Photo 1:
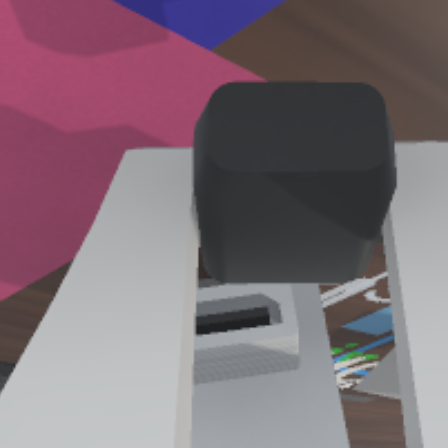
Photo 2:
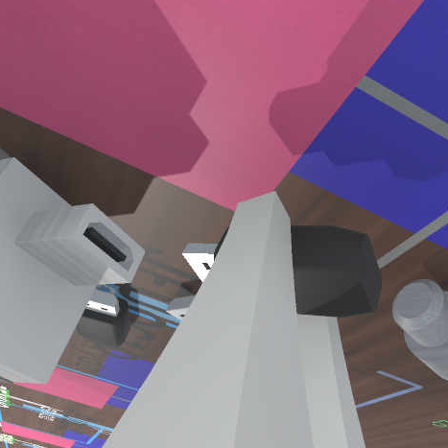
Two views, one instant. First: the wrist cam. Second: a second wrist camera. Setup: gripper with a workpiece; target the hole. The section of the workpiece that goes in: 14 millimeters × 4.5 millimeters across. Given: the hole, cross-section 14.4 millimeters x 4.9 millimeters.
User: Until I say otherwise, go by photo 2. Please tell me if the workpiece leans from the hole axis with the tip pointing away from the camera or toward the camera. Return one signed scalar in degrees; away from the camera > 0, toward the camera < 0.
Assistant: 1
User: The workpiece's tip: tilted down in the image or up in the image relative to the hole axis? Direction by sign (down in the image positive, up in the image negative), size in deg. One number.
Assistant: -5
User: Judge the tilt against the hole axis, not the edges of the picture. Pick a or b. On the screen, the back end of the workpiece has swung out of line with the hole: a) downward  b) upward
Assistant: a
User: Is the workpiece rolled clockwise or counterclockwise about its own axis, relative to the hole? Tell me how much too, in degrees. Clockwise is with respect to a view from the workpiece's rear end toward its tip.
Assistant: Clockwise, 8°
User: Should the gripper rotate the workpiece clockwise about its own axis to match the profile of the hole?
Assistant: No
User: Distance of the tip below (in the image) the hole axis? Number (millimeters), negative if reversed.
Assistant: 6
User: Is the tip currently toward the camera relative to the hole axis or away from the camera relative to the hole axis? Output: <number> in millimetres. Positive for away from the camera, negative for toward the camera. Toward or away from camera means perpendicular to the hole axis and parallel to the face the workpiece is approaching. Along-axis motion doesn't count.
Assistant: 5
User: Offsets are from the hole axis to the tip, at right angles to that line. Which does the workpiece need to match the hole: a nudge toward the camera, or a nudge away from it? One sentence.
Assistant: It needs a nudge toward the camera.
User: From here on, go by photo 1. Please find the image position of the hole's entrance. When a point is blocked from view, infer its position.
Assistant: (228,314)
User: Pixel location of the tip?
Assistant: (282,267)
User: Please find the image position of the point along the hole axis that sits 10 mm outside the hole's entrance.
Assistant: (223,288)
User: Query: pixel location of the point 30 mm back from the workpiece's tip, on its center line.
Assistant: (294,161)
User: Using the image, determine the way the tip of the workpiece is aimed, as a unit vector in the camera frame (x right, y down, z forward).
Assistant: [-0.10, 0.48, 0.87]
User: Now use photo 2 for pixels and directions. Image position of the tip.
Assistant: (201,267)
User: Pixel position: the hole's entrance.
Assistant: (111,244)
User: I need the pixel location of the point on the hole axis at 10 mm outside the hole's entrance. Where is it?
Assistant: (147,241)
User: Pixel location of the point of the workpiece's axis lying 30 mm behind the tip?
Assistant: (333,272)
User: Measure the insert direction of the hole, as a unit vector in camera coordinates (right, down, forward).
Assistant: [-0.92, 0.09, 0.39]
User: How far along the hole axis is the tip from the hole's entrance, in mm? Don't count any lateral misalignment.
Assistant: 20 mm
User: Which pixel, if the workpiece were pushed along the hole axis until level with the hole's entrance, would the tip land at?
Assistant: (130,271)
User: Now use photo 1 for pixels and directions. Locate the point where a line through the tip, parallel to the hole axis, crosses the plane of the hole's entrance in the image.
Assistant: (285,320)
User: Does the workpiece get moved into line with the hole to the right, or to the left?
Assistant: left
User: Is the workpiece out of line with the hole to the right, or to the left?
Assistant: right
